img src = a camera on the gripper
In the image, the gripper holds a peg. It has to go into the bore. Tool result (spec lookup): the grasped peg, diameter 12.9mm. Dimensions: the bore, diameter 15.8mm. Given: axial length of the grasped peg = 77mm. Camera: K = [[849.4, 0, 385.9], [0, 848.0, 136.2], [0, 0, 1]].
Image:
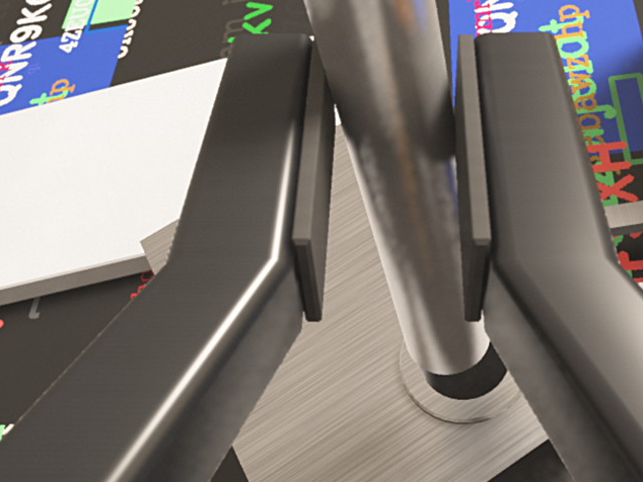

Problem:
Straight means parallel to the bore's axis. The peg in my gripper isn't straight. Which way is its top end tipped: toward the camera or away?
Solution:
Away from the camera.
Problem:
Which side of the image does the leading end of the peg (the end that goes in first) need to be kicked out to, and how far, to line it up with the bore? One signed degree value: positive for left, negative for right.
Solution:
-3.6°
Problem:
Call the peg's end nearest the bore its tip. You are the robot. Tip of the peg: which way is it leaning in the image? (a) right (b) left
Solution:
b
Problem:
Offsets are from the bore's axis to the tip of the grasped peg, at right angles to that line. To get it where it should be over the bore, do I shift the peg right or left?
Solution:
right
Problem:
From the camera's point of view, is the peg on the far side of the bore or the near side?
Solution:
The near side
